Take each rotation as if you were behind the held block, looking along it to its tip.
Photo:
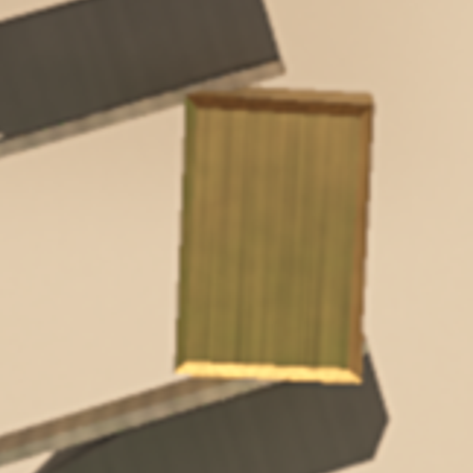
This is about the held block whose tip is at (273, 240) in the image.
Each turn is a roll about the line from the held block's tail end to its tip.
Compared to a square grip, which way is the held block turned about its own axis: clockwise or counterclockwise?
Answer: Counterclockwise
